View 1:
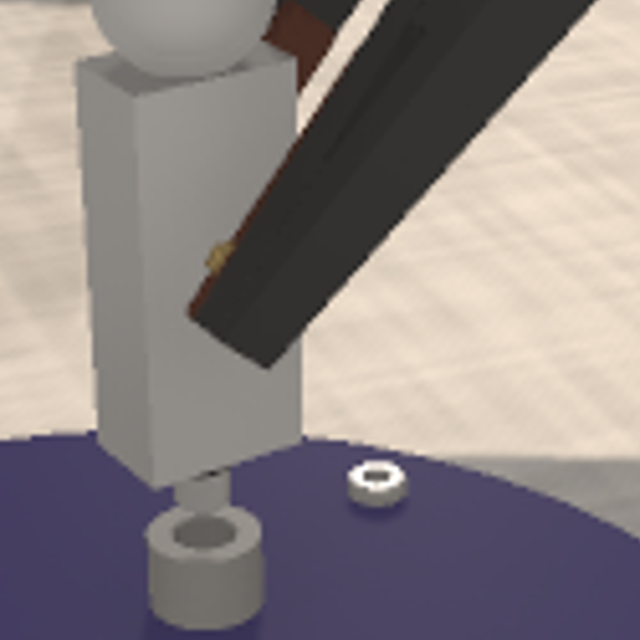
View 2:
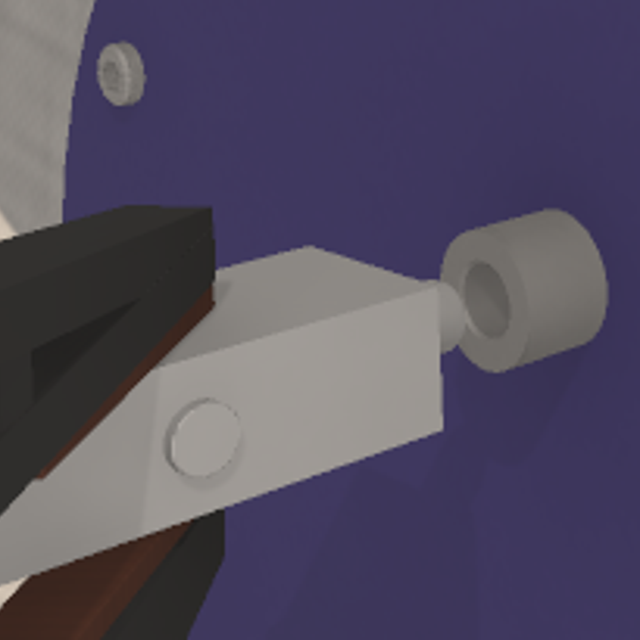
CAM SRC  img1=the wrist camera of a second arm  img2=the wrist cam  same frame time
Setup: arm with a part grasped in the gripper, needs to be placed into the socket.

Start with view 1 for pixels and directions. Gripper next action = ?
It's lined up and straight, so slide it straight in.
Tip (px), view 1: (202, 501)
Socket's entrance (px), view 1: (204, 532)
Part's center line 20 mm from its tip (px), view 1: (193, 256)
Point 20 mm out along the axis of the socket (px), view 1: (194, 291)
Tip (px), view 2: (445, 313)
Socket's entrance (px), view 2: (483, 301)
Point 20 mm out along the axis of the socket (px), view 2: (179, 394)
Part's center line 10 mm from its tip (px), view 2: (298, 358)
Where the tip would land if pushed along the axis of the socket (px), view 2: (483, 302)
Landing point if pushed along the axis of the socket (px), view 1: (203, 532)
